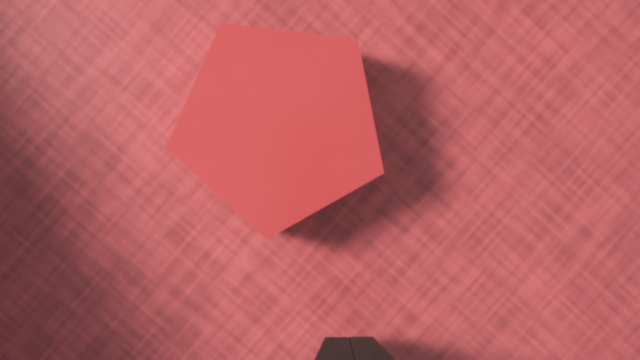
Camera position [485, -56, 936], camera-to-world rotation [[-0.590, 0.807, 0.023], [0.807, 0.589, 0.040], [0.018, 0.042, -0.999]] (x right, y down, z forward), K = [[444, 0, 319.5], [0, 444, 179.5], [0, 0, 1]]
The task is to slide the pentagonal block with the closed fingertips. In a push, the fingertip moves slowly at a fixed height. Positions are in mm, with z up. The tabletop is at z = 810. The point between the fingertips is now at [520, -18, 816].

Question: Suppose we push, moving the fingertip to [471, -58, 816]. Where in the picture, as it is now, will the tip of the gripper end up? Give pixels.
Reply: [336, 115]

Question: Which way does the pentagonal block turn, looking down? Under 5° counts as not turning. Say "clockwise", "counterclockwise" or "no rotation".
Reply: counterclockwise

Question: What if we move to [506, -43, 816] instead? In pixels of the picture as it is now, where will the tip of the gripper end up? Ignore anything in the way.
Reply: [305, 250]
